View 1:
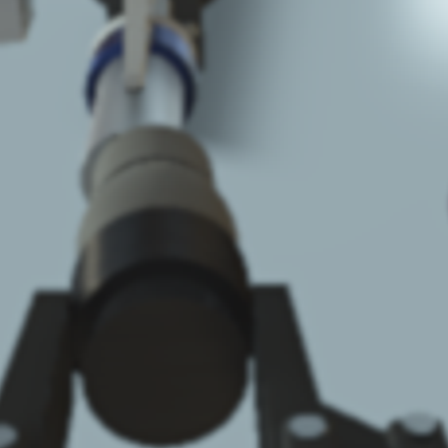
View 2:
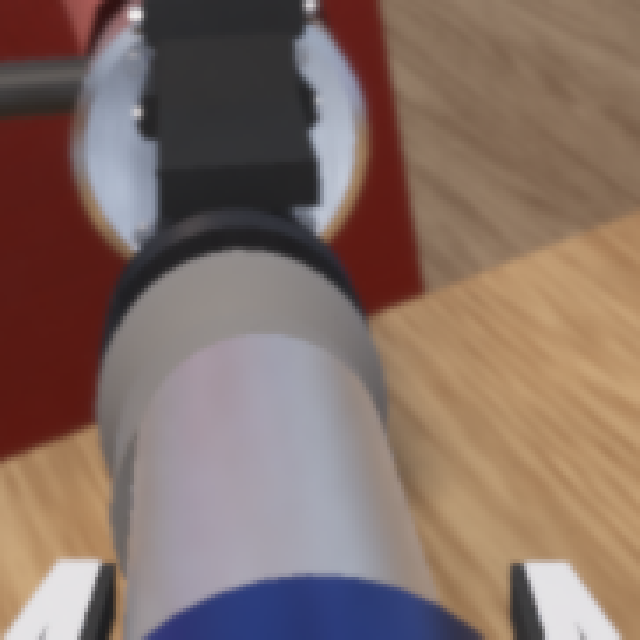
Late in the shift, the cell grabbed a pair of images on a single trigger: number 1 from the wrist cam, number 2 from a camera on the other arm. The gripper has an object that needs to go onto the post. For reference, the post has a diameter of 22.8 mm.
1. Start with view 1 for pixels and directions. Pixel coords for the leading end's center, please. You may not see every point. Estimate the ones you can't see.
(154, 180)
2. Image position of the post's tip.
(130, 179)
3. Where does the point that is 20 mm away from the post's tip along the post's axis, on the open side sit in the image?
(126, 218)
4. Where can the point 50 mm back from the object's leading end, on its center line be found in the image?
(161, 290)
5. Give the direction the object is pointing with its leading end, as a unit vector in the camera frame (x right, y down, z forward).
[-0.12, -0.29, 0.95]
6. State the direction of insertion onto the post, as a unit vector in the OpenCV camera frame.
[-0.07, -0.30, 0.95]
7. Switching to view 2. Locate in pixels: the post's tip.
(260, 459)
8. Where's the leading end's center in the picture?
(256, 509)
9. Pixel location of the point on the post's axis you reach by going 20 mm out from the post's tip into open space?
(251, 385)
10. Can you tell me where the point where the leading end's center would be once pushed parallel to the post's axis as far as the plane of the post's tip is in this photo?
(257, 517)
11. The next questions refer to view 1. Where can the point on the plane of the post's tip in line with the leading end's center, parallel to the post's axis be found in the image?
(154, 176)
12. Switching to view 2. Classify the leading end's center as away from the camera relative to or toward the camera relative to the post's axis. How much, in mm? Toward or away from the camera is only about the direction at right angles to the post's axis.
Away, 5.2 mm
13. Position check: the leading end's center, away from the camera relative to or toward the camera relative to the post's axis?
Away
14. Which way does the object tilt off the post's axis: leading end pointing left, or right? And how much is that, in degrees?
0°
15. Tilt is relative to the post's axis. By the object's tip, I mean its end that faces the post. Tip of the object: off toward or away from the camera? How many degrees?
Toward, 3°
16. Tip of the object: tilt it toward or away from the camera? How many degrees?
Away, 3°
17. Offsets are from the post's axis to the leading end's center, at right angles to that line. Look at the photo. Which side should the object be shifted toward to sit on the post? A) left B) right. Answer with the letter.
B
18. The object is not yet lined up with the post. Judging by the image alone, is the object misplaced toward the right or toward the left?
Toward the left
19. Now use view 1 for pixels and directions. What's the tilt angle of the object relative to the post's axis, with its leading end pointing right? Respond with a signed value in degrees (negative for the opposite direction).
-3
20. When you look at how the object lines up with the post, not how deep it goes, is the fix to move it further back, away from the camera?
Yes
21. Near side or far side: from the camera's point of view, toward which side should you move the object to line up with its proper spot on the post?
Far side
